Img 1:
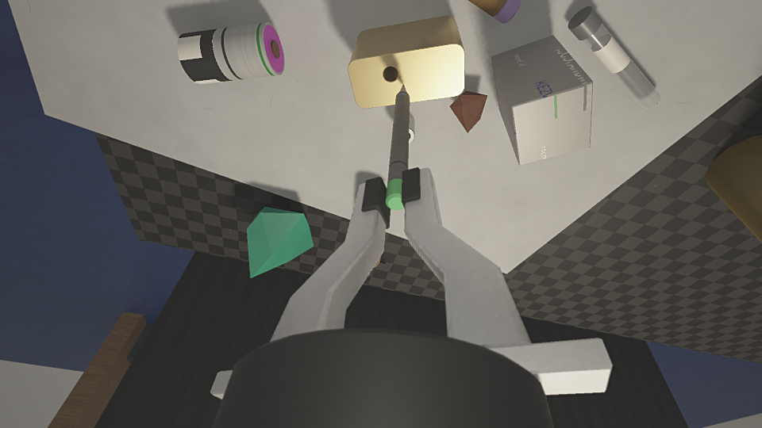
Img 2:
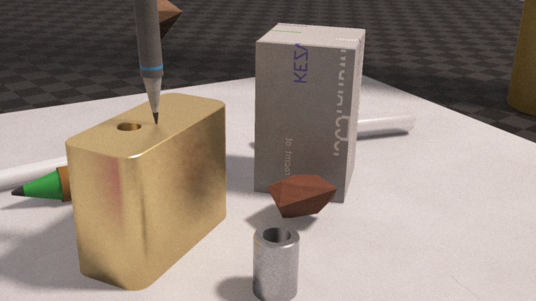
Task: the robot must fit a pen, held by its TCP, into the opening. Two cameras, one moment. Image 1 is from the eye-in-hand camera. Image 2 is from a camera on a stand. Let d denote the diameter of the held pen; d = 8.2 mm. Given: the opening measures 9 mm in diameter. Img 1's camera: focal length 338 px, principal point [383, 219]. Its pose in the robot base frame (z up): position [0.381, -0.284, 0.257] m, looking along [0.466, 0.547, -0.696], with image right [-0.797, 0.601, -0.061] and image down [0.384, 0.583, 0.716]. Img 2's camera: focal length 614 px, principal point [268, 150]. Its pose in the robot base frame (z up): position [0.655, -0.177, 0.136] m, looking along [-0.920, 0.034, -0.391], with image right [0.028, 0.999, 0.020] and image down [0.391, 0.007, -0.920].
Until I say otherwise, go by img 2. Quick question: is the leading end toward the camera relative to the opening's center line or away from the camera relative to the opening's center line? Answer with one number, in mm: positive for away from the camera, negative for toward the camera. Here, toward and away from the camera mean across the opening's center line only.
1
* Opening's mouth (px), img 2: [129, 126]

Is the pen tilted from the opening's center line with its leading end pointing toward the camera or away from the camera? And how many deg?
Toward, 2°

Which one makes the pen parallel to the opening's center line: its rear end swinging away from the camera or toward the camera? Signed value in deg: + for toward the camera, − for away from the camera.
2
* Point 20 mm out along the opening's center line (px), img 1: [388, 89]
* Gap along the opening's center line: 0 mm
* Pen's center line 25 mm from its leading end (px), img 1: [402, 102]

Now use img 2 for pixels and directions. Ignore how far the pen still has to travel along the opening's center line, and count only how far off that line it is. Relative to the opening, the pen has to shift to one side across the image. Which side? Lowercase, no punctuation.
left
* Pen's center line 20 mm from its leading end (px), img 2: [151, 72]
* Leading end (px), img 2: [156, 123]

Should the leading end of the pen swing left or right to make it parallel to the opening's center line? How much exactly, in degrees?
Left, 2°
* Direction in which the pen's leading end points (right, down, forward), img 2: [0.02, 0.93, 0.37]
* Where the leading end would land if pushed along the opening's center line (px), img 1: [403, 85]
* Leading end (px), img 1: [403, 85]
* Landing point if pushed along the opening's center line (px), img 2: [156, 124]
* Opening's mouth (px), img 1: [390, 74]
